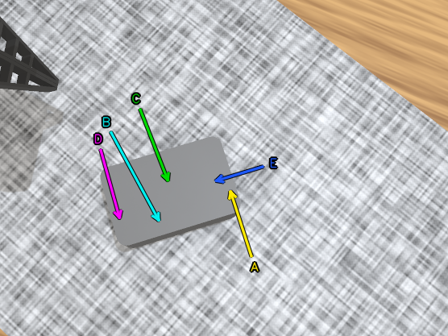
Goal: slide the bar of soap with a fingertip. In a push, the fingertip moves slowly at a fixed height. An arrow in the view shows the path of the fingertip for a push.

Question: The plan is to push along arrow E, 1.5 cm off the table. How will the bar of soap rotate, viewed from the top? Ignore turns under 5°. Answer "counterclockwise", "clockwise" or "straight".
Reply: straight
